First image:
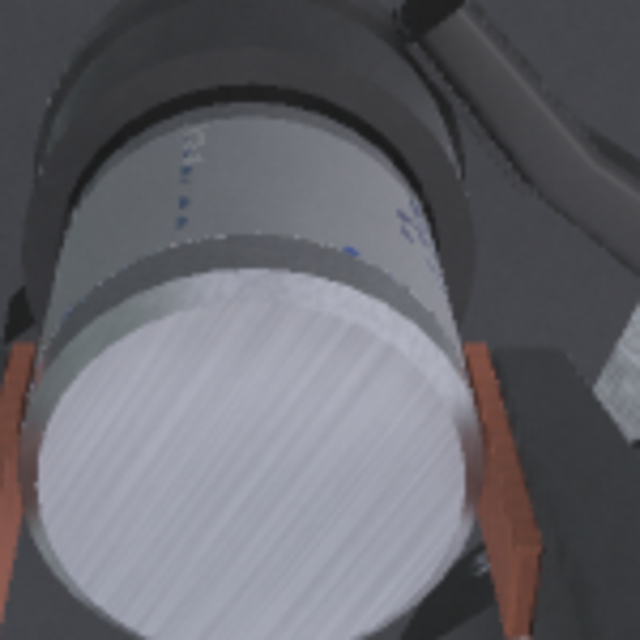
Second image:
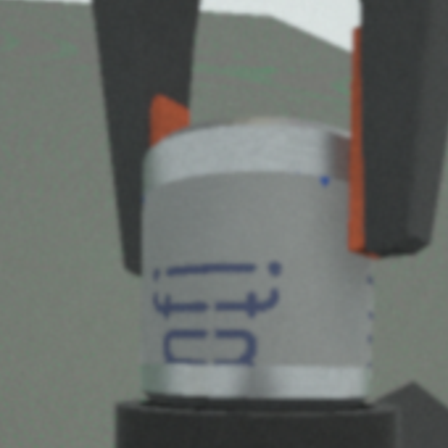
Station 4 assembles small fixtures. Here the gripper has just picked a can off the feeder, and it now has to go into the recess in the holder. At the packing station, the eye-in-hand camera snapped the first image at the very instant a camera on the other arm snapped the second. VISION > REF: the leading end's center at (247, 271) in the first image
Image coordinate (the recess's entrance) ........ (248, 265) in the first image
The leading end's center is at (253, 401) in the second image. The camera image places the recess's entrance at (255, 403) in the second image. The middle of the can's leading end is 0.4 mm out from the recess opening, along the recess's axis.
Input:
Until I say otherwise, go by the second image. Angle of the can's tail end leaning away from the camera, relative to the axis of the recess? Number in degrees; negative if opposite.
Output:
0
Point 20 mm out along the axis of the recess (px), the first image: (247, 350)
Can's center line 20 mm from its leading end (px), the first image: (249, 356)
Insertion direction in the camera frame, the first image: [0.01, -0.45, 0.89]
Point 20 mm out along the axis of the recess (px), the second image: (256, 295)
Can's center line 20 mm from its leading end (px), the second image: (255, 293)
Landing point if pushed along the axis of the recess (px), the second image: (253, 403)
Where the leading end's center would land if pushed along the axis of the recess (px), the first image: (248, 270)
